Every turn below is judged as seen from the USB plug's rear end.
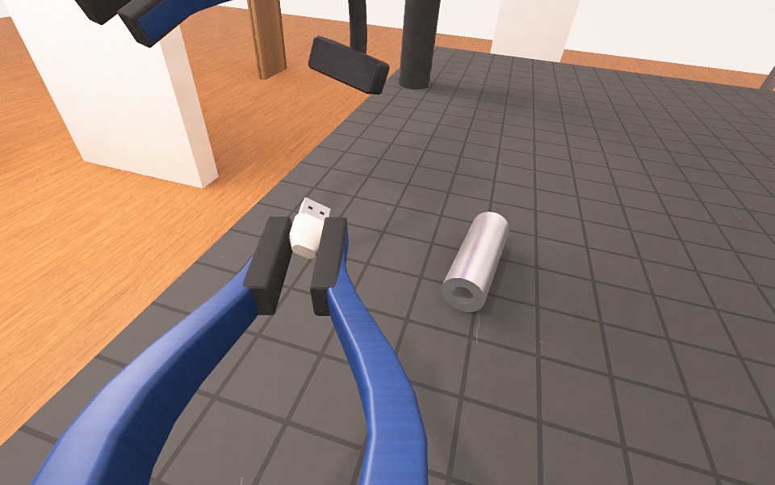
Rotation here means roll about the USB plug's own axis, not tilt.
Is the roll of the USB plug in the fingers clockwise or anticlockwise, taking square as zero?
clockwise
